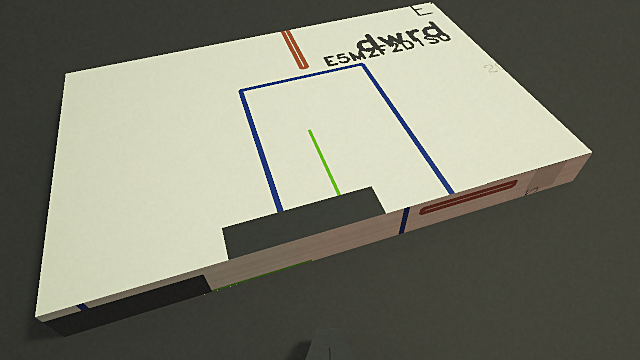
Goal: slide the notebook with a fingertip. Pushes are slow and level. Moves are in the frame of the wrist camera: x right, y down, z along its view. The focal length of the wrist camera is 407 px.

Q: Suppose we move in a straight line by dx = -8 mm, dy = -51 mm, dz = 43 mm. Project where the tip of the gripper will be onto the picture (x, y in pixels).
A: [303, 135]

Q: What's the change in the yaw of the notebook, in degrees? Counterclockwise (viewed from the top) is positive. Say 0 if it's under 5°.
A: 0

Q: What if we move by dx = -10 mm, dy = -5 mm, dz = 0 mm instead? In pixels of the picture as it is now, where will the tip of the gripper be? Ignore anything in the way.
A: [285, 315]
